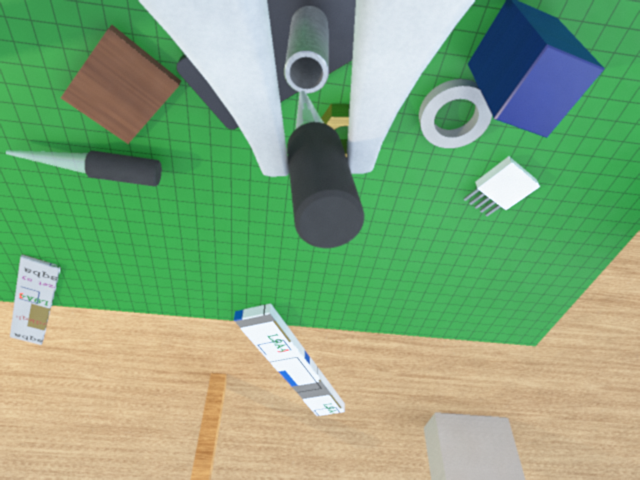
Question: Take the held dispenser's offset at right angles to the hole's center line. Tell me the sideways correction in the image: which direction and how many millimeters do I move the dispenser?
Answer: Right, 0.8 mm
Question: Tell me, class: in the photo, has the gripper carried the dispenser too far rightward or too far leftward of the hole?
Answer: It has carried it too far leftward.
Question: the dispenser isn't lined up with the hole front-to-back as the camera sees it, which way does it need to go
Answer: forward, toward the camera
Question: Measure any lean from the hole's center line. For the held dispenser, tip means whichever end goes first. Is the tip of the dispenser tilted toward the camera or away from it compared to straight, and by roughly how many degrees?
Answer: Away from the camera, 9°
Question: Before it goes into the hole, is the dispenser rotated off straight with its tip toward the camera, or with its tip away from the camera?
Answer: It's rotated with its tip away from the camera.
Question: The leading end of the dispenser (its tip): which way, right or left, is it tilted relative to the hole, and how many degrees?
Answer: Left, 6°
